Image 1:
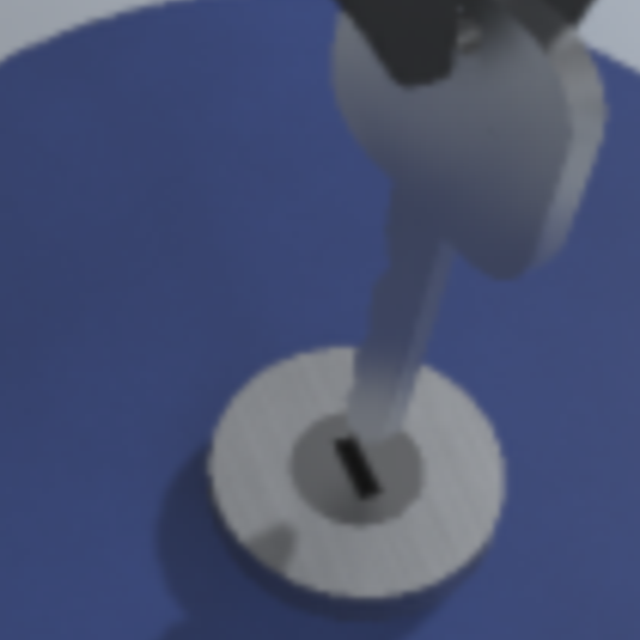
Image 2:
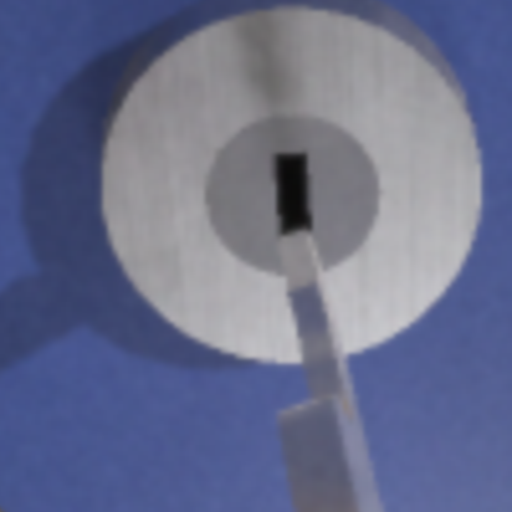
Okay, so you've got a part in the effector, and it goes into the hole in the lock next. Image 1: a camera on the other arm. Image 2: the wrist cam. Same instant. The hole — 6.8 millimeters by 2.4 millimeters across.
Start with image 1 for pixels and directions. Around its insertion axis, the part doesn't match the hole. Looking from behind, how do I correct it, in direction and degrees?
Clockwise by 15°
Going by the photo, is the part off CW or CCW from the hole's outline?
It's off 15° CCW.
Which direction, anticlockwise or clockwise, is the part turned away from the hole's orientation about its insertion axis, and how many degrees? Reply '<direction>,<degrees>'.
anticlockwise,15
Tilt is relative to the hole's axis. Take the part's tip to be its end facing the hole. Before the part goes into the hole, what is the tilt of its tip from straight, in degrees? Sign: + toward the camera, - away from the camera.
+2°
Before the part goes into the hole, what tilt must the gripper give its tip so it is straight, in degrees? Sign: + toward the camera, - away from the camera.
-2°
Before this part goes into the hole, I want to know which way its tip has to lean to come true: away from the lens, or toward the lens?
Away from the lens
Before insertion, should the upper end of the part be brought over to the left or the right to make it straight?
left
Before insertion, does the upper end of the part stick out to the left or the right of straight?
right
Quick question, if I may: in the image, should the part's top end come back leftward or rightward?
It should come back 3° leftward.
